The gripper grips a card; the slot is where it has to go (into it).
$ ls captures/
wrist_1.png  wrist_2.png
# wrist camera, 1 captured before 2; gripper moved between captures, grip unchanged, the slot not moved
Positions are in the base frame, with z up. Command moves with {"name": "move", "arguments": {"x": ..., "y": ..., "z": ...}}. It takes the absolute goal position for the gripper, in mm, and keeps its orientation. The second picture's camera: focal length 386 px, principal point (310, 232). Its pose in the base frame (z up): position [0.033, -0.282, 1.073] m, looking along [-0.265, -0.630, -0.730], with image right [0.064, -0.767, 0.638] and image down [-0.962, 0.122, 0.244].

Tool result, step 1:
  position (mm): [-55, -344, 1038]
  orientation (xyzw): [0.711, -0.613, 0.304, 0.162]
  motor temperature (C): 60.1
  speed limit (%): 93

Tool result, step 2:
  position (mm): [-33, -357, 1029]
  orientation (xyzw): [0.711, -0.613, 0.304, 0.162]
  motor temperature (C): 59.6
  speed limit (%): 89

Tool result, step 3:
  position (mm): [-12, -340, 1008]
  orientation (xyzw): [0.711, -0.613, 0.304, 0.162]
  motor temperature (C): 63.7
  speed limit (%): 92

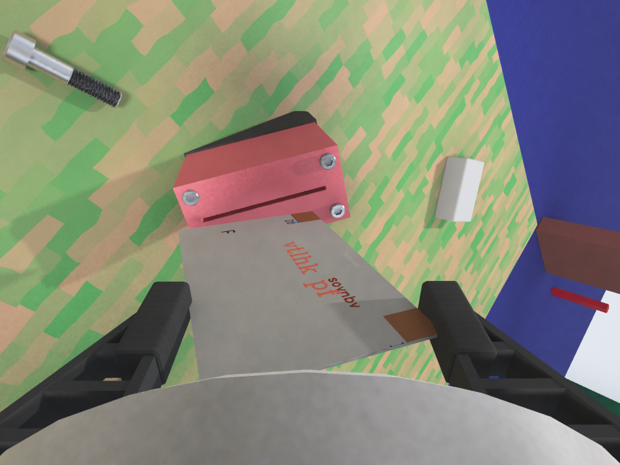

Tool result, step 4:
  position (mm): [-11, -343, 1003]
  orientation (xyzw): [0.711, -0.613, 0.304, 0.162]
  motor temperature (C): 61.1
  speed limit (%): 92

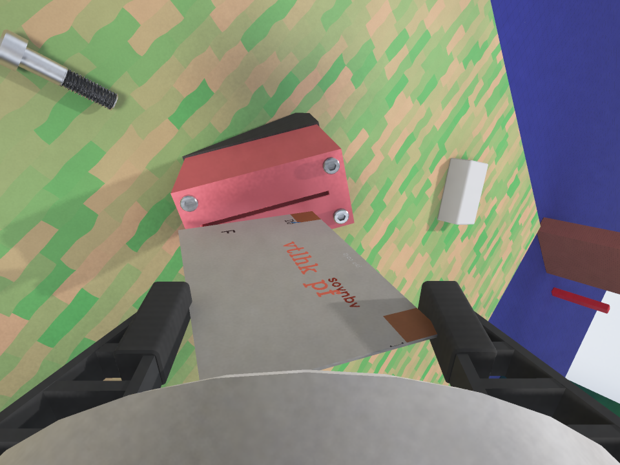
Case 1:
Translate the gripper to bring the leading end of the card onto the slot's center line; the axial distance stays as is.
{"name": "move", "arguments": {"x": -9, "y": -349, "z": 1007}}

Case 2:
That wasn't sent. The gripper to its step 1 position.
{"name": "move", "arguments": {"x": -55, "y": -344, "z": 1038}}
